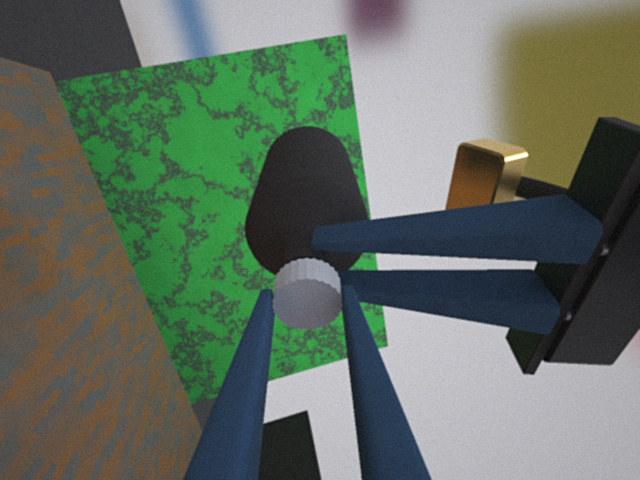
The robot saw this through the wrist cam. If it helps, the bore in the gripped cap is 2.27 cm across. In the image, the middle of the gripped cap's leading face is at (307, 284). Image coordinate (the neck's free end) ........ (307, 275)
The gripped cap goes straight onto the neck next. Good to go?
Yes. It's lined up and straight, so slide it straight on.

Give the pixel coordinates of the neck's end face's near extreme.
(307, 255)

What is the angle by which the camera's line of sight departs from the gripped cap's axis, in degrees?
41 degrees

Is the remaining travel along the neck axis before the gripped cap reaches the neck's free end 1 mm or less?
No

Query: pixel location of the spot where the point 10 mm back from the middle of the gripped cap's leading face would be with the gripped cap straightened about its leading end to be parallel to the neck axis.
(307, 301)

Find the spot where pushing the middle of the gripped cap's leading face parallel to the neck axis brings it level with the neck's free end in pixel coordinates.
(307, 274)
